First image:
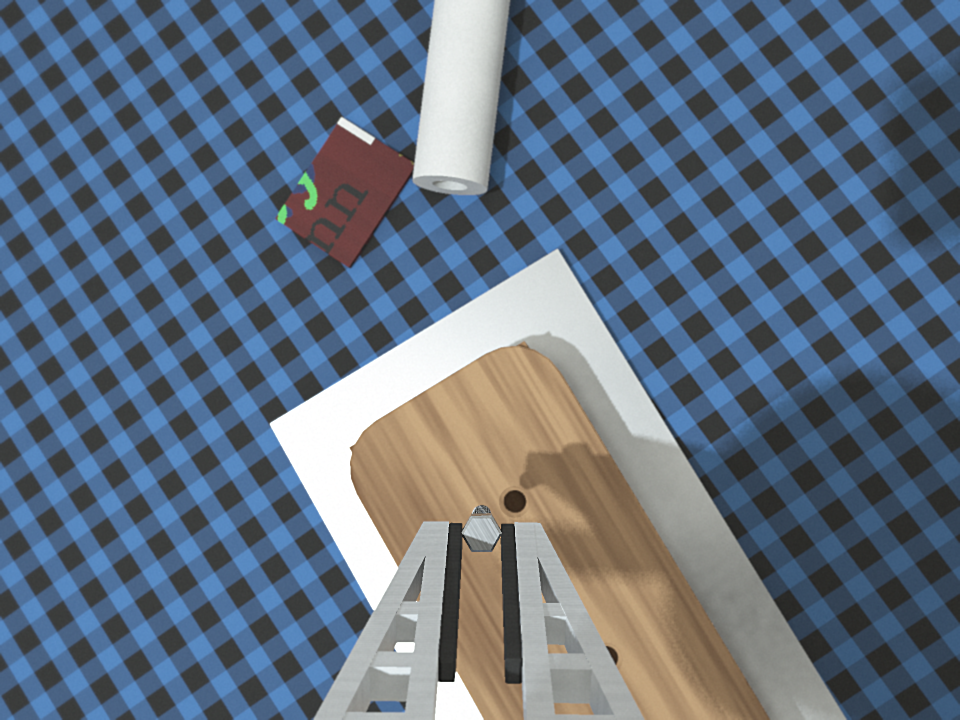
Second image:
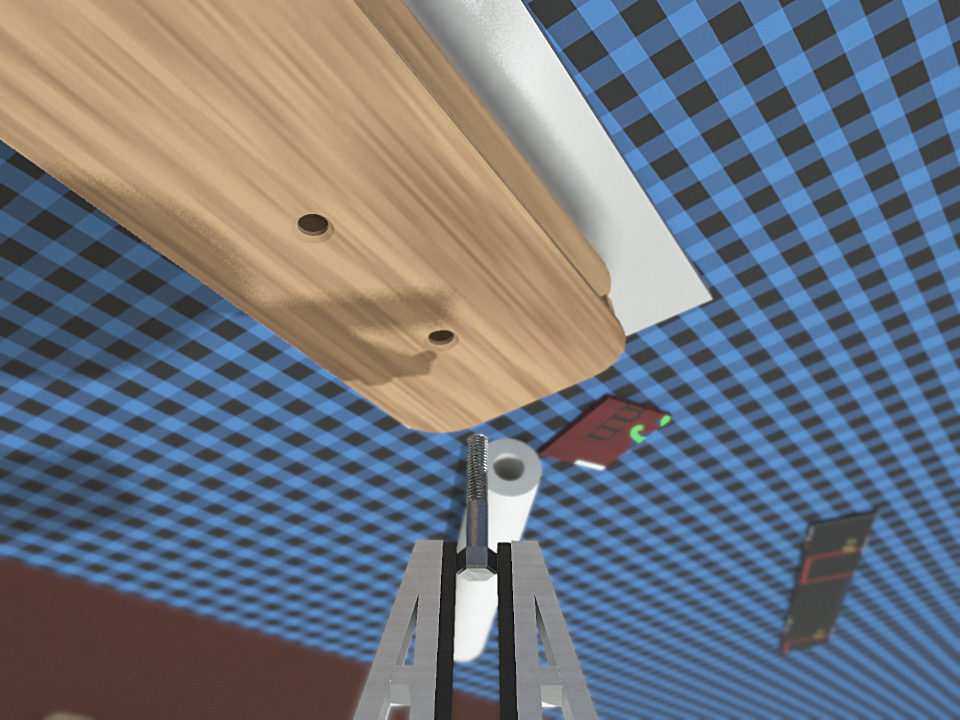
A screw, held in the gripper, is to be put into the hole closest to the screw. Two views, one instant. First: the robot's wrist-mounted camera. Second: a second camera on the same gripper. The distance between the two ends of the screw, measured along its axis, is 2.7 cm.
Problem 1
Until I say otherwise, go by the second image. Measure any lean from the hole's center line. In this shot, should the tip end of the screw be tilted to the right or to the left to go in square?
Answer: It should be tilted to the left.

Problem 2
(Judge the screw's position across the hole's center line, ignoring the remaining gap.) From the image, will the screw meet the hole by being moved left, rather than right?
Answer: Yes
